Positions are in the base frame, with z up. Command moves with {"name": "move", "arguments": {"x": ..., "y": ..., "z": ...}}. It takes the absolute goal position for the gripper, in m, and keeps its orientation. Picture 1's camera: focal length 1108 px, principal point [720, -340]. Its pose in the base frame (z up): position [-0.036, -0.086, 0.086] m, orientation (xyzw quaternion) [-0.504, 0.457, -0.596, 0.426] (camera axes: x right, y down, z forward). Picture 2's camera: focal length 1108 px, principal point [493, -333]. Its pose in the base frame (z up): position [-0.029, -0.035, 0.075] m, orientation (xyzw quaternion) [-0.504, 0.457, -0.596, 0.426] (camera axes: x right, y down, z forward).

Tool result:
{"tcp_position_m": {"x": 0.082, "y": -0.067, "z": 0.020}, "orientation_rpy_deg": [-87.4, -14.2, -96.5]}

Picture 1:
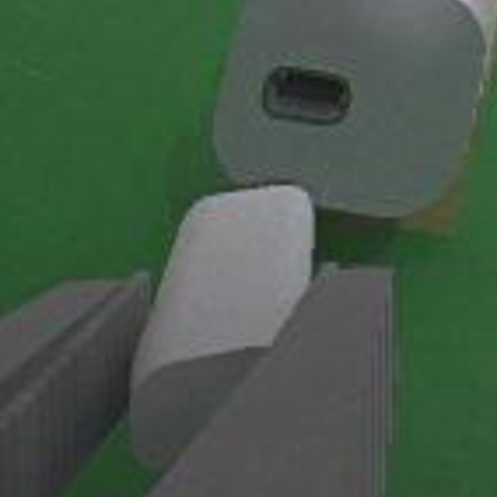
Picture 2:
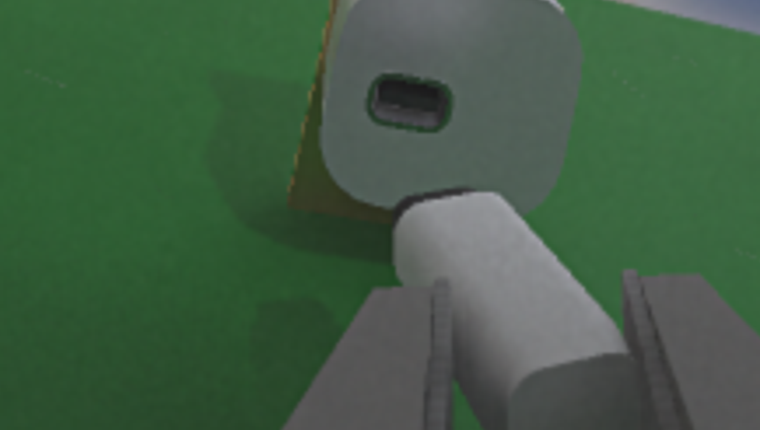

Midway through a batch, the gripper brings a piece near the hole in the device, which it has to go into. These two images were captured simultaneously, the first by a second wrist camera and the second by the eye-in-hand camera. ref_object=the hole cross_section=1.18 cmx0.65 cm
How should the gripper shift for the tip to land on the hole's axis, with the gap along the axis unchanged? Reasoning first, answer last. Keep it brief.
Now at {"x": 0.082, "y": -0.067, "z": 0.020}
Move by {"x": 0.000, "y": 0.002, "z": 0.002}
x: 0.082 + 0.000 = 0.082
y: -0.067 + 0.002 = -0.065
z: 0.020 + 0.002 = 0.022
Answer: {"name": "move", "arguments": {"x": 0.082, "y": -0.065, "z": 0.022}}
